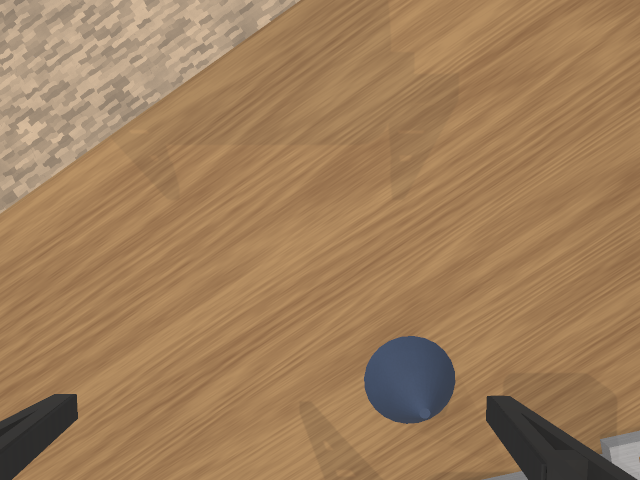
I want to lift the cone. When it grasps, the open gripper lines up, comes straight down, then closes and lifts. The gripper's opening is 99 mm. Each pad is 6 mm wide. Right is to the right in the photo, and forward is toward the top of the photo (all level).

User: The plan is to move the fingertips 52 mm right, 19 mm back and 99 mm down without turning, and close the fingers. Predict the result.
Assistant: The fingers miss it, and close on air.
